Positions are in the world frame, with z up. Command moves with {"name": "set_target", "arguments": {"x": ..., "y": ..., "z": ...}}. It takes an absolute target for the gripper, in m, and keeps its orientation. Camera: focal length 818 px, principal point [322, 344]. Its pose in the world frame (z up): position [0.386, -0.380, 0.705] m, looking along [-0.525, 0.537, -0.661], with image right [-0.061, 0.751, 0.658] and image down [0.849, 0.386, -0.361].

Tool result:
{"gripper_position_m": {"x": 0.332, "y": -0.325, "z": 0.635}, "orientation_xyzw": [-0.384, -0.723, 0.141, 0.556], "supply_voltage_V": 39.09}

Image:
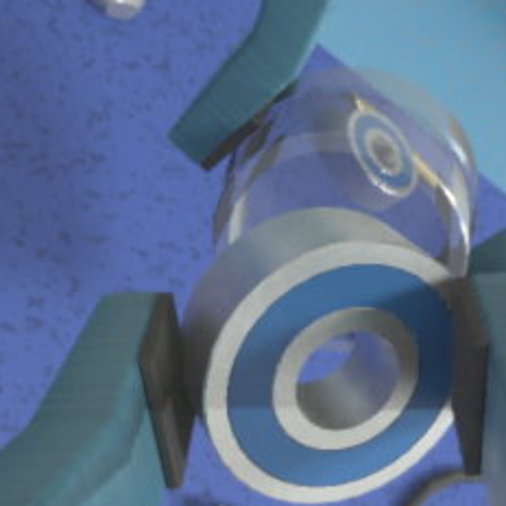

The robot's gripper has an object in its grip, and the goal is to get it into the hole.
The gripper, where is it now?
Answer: {"x": 0.332, "y": -0.325, "z": 0.635}
